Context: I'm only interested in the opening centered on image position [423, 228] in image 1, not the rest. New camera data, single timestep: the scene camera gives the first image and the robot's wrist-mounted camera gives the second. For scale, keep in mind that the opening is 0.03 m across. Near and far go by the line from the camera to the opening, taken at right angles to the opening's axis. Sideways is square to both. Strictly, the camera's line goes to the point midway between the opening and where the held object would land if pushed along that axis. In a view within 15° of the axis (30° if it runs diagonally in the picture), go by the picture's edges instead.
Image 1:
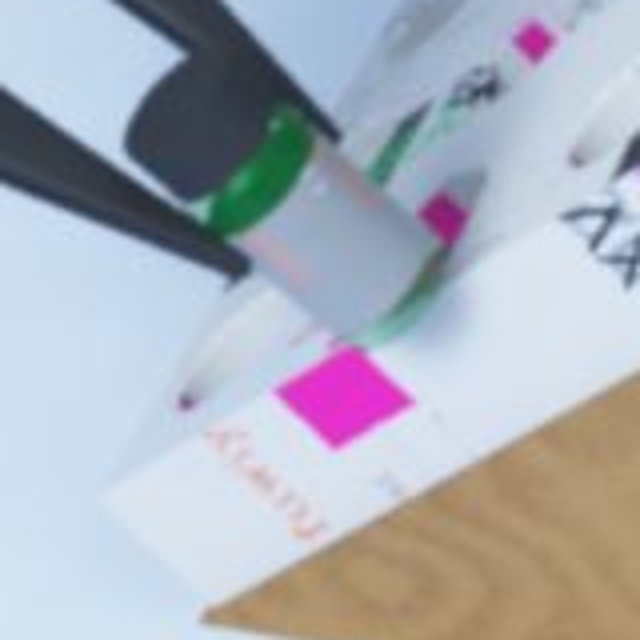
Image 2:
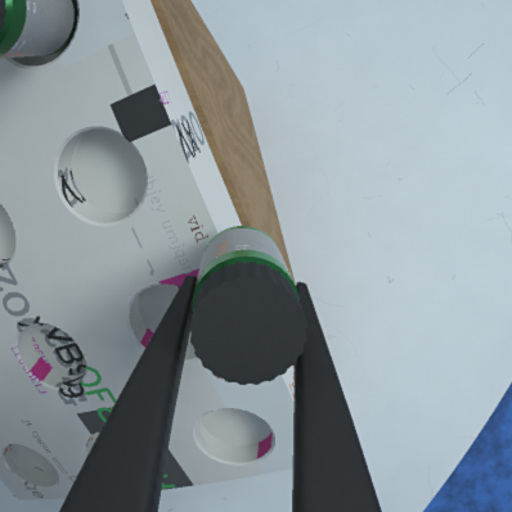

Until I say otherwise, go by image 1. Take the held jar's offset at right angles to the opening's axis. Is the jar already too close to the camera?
Yes

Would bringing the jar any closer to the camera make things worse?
Yes

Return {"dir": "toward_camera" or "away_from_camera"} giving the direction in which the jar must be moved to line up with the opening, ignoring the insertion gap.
{"dir": "away_from_camera"}

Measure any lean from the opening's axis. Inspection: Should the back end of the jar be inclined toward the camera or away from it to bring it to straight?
The back end should be inclined 13° away from the camera.

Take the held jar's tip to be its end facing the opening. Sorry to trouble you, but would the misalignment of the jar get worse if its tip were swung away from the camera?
Yes

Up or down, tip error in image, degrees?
Up 3°

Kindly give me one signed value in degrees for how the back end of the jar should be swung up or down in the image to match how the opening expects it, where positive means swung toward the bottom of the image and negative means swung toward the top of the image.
-3°

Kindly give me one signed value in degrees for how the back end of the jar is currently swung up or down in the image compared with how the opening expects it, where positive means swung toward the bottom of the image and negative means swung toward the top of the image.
+3°

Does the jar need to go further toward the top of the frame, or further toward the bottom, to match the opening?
Further toward the top

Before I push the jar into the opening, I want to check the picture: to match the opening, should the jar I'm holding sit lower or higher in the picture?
higher

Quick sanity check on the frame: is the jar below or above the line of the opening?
Below
